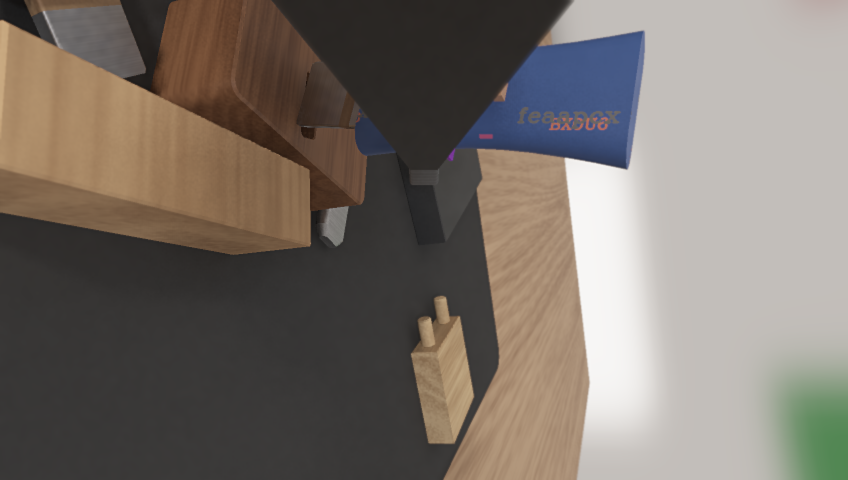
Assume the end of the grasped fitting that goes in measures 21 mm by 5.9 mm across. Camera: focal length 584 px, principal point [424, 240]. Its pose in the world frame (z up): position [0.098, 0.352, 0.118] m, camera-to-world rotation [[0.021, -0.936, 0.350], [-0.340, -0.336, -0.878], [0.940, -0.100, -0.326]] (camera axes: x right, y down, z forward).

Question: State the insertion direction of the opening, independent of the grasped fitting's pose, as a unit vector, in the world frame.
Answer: [0.00, 0.00, -1.00]
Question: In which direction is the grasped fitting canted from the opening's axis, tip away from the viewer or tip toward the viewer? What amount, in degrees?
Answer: away, 8°
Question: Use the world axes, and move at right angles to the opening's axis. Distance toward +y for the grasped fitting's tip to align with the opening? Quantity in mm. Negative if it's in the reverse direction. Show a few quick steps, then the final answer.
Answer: Move toward the bottom of the picture ≈ 3.1 mm, along [-0.79, -0.61, 0.00]
Move away from the viewer ≈ 4.0 mm, along [0.61, -0.79, 0.00]
y: 3.1 × -0.61 + 4.0 × -0.79 = -5.1 mm
Answer: -5.1
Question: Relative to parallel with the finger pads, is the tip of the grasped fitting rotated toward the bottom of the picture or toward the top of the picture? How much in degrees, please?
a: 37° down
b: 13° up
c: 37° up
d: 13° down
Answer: b
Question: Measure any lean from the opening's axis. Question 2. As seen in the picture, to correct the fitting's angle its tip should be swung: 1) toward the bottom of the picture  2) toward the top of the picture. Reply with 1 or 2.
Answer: 1
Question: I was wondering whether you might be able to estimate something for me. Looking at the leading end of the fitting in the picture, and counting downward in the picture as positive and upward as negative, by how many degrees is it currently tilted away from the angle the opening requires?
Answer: -10°
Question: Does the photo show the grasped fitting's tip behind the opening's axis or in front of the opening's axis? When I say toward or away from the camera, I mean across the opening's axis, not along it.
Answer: in front
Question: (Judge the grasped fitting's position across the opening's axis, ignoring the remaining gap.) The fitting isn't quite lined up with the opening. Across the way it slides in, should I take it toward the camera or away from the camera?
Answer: away
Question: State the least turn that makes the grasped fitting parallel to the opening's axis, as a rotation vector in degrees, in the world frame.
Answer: [1, 13, 0]
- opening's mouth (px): [311, 107]
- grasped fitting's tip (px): [309, 97]
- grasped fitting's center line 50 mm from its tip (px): [464, 98]
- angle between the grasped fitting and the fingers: 69°
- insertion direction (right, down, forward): [-0.94, 0.10, 0.33]
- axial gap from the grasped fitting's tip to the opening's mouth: 2.4 mm
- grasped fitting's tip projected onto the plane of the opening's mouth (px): [302, 98]
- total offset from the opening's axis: 5.1 mm
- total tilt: 13°
